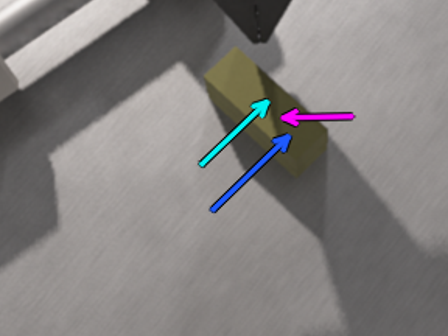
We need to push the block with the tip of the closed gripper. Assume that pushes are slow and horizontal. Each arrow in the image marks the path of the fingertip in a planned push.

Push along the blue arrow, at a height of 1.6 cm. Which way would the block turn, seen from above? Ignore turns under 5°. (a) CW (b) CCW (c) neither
b
